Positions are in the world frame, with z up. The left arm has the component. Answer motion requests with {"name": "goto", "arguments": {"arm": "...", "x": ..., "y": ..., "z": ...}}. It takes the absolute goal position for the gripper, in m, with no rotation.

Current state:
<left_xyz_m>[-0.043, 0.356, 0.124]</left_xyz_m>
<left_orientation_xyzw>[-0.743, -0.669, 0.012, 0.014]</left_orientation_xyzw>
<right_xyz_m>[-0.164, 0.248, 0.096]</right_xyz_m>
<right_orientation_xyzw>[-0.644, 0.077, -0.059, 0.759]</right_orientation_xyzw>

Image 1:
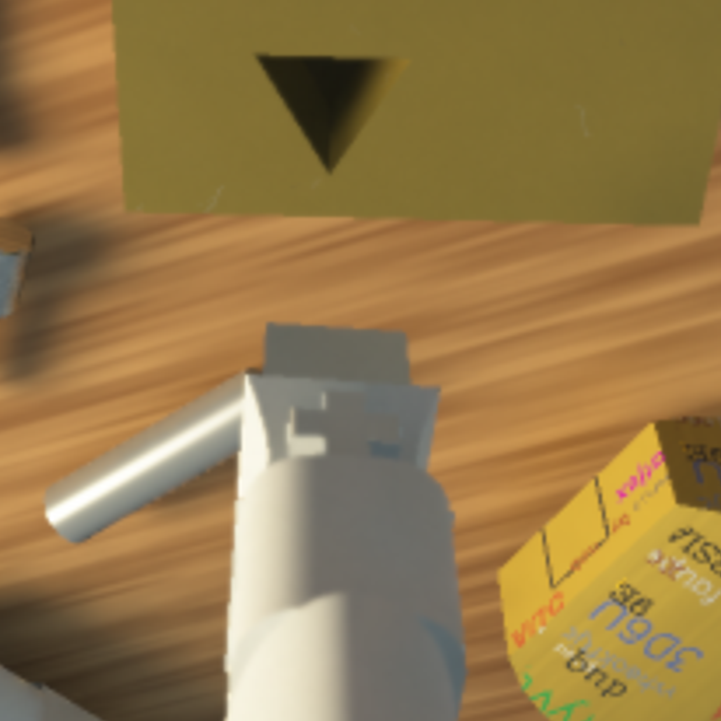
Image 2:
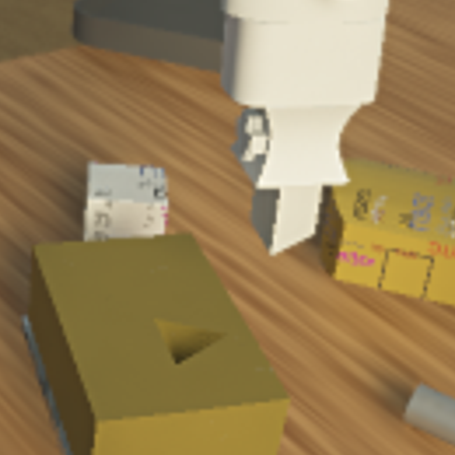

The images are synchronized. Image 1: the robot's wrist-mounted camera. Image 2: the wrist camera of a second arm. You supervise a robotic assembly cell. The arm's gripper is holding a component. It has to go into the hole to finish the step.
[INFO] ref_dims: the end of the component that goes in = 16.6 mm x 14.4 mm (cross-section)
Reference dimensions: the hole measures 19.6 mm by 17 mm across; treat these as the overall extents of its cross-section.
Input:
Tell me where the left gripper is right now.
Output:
[-0.043, 0.356, 0.124]
